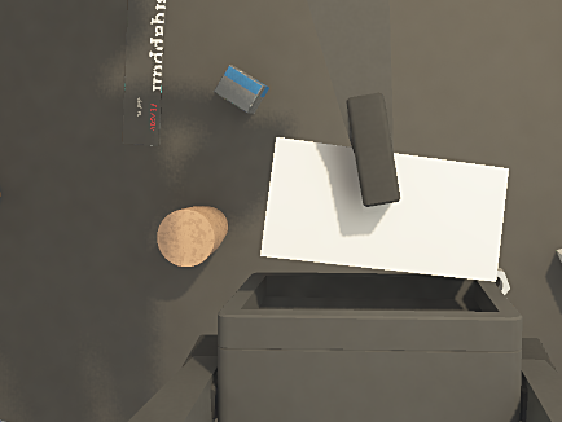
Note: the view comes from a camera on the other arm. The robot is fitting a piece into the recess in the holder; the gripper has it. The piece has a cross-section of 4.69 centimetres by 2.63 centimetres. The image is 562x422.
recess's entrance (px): (370, 291)
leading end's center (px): (372, 261)
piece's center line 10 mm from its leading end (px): (377, 215)
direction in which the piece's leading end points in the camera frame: [-0.12, 0.99, -0.05]
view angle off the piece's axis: 84.3 deg
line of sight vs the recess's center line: 75.6 deg
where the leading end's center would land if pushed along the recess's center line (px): (371, 284)
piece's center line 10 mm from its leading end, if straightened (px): (372, 215)
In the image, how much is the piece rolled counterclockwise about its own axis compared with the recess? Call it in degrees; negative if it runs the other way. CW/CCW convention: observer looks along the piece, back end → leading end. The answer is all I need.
7.6
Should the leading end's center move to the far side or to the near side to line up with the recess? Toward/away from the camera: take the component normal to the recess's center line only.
near side
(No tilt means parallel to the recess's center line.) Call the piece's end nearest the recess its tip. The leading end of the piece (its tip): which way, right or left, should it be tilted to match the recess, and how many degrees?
Right, 6.5°
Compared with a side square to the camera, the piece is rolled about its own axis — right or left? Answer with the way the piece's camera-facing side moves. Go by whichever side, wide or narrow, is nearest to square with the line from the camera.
right
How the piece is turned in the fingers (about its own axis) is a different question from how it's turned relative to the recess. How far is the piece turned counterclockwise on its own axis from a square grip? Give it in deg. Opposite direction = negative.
7.3
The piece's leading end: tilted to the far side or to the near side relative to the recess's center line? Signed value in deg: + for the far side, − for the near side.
-6.0
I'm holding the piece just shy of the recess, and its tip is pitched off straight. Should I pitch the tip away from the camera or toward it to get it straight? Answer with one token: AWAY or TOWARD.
AWAY
